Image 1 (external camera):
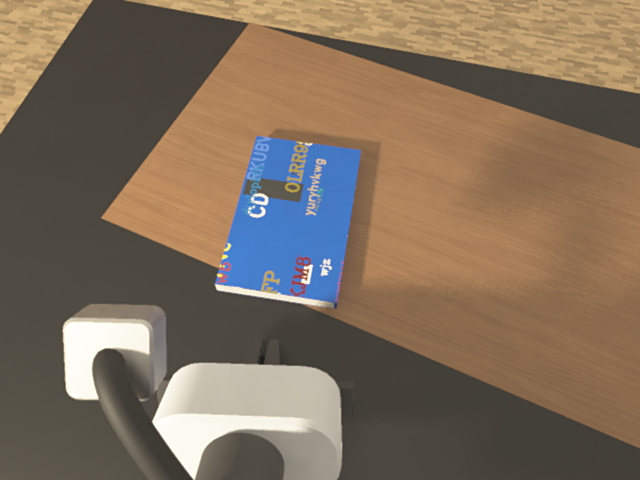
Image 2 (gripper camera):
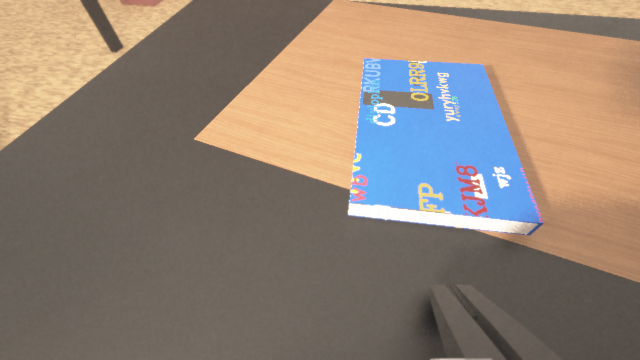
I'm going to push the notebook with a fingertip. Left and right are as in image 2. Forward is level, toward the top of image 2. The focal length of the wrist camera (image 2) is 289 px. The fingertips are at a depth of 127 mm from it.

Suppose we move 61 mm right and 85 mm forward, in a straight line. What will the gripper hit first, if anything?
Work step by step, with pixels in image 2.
Path of the gripper's tip: (448, 288) to (509, 147)
Height above the table: 6 mm to 6 mm
After 39 mm, a finger hits the notebook at (491, 222).
Answer: The notebook
